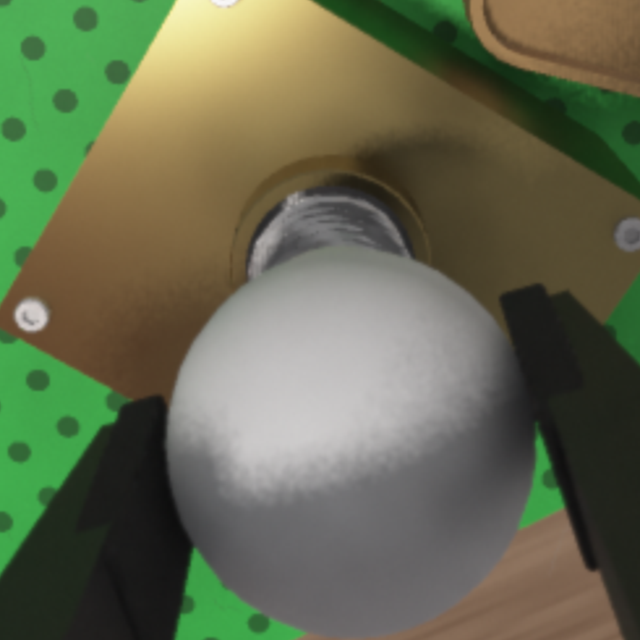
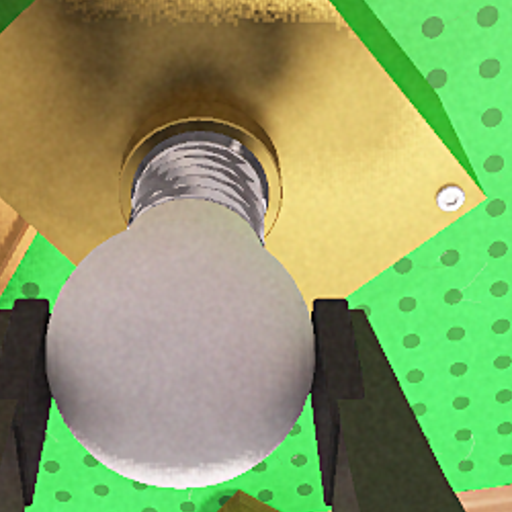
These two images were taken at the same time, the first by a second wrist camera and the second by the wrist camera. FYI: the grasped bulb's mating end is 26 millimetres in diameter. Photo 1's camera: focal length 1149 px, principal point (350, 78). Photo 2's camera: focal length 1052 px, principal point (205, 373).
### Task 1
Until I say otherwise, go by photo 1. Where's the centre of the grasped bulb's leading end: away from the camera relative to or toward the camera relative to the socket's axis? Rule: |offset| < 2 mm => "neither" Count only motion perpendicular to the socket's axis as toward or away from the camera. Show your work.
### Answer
Photo 1: leading end at (330, 268), socket at (330, 267)
Photo 2: leading end at (200, 198), socket at (200, 196)
Let g be the gap along the axis, d the offset away from photo 1's camera, and s the offset to the right in photo 1
s ≈ 0.0 mm
In photo 1 it looks 0.2 mm out along the axis: 0.36 g + 0.93 d = 0.2
In photo 2 it looks 0.4 mm out along the axis: 0.45 g - 0.85 d - 0.27 s = 0.4
Solving: g = 0.7 mm, d = -0.1 mm
Answer: neither
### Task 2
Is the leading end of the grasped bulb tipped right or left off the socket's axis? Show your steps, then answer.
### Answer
Leading end at (330, 268)
50 mm back along its center line: (349, 421)
If it were straight, that would be at (327, 426)
The difference has a component of 22.0 px right
At about 8.56 px/mm, that's 22.0 / 8.56 = 2.6 mm
Its rear end leans asin(2.6 / 50) = 3° that way, so its leading end points left
Answer: Left
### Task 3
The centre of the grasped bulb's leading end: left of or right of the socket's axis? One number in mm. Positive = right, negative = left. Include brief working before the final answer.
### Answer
Leading end at (330, 268), socket at (330, 267)
Gap along the axis ≈ 0.8 mm
Pushed straight in, it lands at (330, 267)
Its miss has a component of 0.2 px left
Scale that way ≈ 6.25 px/mm
Offset = 0.2 / 6.25 = 0.0 mm
Answer: 0.0
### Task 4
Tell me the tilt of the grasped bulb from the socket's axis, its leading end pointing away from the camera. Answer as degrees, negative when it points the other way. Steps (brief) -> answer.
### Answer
If it were straight, the grasped bulb would be seen about 21° from end-on
It's seen about 21° from end-on
Its rear end leans 21 - 21 = 0°
Answer: 0
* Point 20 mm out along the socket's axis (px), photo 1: (329, 319)
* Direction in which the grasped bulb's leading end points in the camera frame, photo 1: [-0.06, -0.19, 0.98]
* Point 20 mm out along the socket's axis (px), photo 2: (199, 246)
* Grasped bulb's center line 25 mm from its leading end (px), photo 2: (192, 262)
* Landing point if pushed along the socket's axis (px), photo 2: (200, 196)
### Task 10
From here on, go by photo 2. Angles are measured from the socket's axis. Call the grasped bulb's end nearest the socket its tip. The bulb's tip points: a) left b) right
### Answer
b
